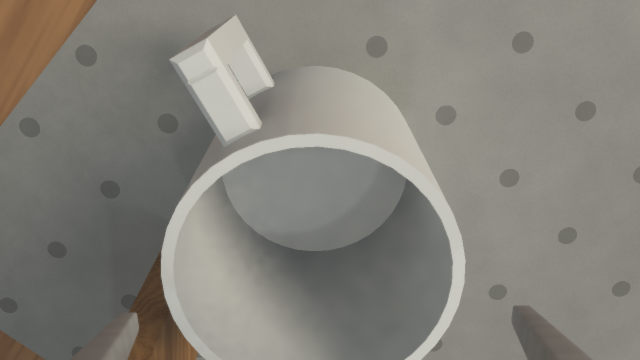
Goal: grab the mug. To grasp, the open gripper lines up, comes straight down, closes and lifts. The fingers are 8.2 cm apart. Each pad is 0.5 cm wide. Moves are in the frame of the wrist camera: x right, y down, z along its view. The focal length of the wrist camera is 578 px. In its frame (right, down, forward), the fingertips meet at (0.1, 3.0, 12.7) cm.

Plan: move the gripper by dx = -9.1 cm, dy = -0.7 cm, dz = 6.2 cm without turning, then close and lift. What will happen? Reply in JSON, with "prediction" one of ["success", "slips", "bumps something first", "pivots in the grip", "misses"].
{"prediction": "bumps something first"}
